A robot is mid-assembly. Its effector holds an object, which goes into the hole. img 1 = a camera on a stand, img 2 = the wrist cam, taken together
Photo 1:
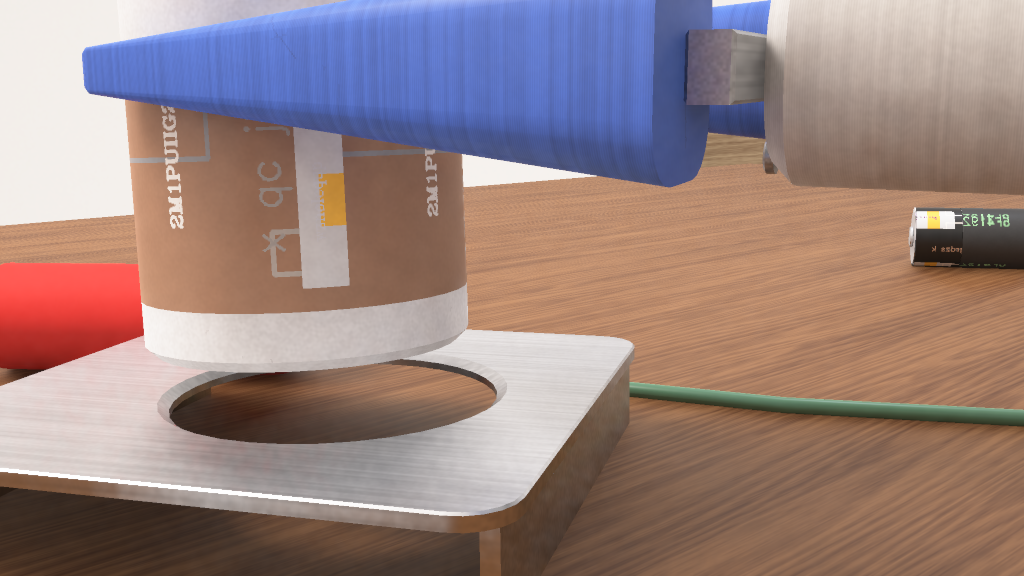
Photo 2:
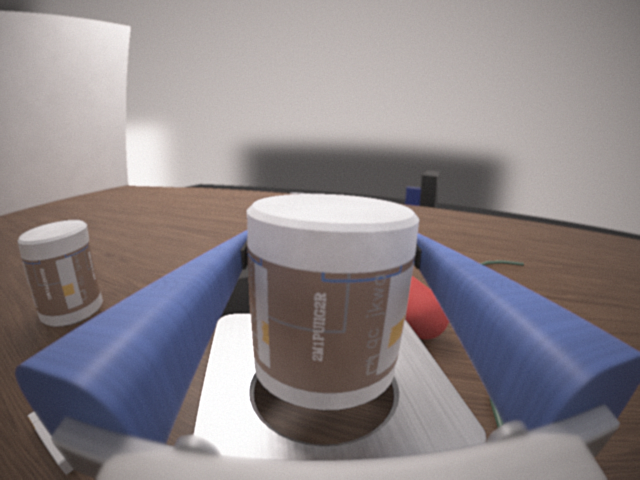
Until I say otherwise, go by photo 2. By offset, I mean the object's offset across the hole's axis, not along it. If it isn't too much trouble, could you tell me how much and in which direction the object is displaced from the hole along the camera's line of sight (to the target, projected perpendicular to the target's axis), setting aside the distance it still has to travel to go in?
5 mm away from the camera
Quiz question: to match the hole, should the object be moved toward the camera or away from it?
Toward it
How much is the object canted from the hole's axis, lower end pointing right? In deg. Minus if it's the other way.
-1.4
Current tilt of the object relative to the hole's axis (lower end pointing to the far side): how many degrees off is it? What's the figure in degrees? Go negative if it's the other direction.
-1.9
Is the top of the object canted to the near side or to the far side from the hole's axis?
far side
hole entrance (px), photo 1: [336, 389]
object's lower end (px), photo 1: [311, 340]
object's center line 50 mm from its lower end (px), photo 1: [295, 78]
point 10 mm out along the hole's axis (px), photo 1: [334, 338]
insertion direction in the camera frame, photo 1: [0.01, 0.98, 0.17]
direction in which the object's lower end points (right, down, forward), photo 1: [0.03, 0.99, 0.14]
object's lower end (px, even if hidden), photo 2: [324, 363]
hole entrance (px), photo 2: [324, 386]
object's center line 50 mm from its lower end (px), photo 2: [330, 254]
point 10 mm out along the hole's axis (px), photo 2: [324, 369]
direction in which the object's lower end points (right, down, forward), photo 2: [-0.04, 0.96, 0.27]
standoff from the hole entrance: 9 mm
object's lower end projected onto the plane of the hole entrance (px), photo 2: [323, 378]
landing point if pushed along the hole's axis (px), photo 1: [313, 386]
